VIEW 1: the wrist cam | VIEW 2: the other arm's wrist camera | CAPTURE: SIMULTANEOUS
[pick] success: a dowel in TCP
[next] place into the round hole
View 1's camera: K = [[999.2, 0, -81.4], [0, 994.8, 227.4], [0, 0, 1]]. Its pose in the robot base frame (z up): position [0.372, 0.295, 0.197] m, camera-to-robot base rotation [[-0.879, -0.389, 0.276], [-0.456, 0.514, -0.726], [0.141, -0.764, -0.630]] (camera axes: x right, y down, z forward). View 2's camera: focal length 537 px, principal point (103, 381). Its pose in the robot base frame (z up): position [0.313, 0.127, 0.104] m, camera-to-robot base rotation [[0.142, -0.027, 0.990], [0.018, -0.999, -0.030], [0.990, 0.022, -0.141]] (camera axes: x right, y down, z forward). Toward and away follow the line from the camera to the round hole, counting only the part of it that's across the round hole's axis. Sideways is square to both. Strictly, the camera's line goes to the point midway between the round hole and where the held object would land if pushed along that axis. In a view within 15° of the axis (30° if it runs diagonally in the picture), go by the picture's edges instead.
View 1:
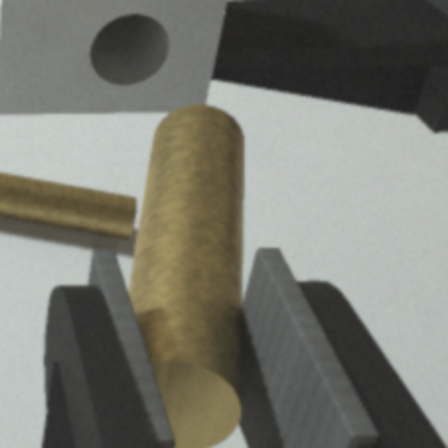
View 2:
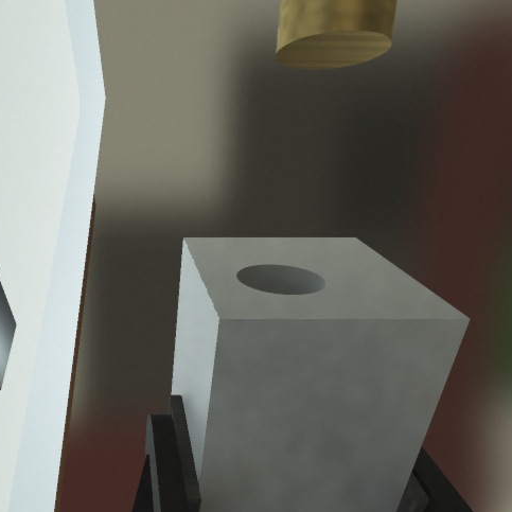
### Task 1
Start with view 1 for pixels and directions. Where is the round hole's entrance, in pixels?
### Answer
(129, 50)
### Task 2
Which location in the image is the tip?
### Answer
(198, 143)
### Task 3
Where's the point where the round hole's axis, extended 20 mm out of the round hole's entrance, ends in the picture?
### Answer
(156, 109)
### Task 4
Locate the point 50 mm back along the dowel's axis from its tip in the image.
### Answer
(177, 378)
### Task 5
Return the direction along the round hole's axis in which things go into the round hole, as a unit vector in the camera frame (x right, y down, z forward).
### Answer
[-0.04, -0.60, 0.80]
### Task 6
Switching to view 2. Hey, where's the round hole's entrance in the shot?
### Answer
(280, 278)
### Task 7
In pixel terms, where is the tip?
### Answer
(331, 51)
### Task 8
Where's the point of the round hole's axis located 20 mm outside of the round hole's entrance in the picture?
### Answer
(305, 137)
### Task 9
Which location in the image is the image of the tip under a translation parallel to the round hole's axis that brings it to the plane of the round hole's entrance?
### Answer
(287, 287)
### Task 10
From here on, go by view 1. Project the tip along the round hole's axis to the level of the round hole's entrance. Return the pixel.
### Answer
(151, 50)
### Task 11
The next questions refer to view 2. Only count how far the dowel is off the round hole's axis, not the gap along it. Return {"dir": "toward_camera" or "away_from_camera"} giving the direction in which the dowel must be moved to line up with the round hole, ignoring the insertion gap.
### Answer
{"dir": "away_from_camera"}
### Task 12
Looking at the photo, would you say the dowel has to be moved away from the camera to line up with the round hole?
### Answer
Yes
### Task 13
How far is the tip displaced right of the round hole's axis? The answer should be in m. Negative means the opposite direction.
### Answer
+0.0013
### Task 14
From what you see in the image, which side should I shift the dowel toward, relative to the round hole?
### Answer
The left
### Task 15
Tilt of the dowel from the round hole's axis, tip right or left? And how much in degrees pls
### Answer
Right, 5°
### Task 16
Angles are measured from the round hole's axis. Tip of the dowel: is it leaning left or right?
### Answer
Right.
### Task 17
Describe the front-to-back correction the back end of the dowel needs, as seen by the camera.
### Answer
Leaning toward the camera
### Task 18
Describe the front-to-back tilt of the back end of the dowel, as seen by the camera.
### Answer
Leaning away from the camera
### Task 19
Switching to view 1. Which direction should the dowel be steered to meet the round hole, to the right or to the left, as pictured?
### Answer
It should be steered to the left.
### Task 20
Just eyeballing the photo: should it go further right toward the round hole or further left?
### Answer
It should go further left.
